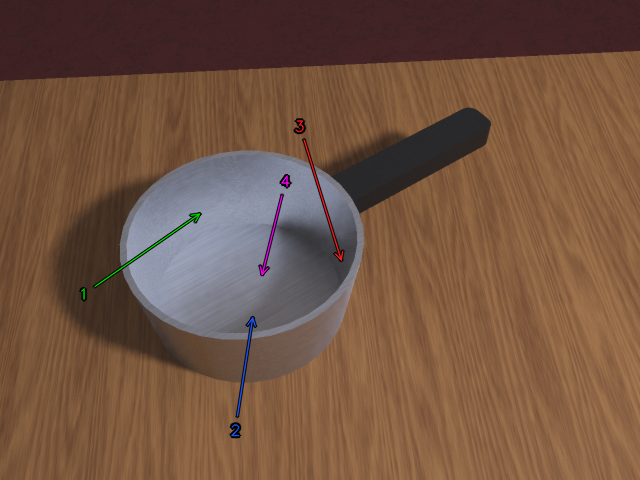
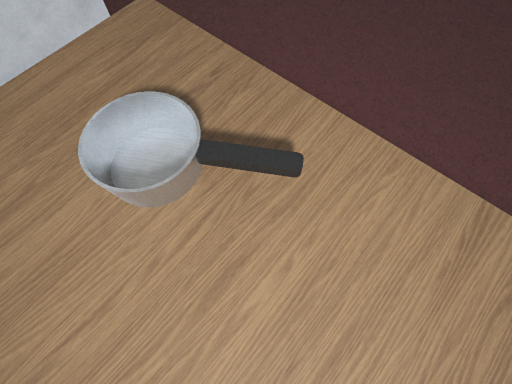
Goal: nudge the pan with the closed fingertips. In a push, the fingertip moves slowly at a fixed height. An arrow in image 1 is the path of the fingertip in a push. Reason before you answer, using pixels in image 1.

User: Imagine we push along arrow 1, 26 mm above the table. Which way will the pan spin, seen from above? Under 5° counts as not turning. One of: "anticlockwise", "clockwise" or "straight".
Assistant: Center of mass: (258, 268)
Path: (94, 286) to (199, 214)
Looking along the push, its line passes 51 mm left of the center of mass.
Pushing on the left turns it clockwise.
Answer: clockwise
